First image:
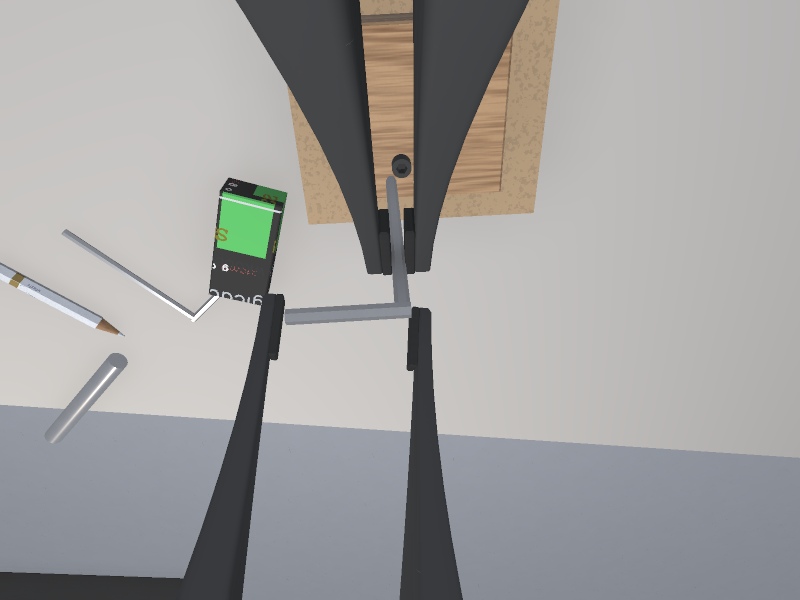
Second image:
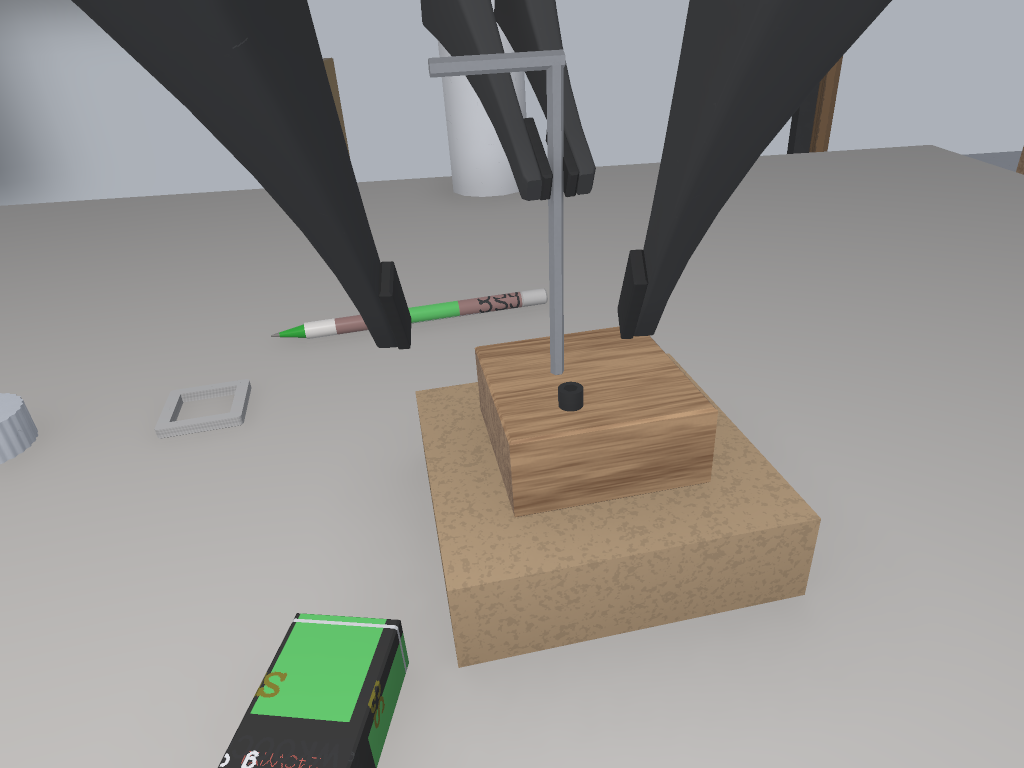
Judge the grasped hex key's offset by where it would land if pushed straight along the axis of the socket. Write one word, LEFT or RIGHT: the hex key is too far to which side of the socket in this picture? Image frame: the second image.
LEFT

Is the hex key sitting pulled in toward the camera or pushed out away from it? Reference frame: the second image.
Pulled in toward the camera, 2.5 mm.
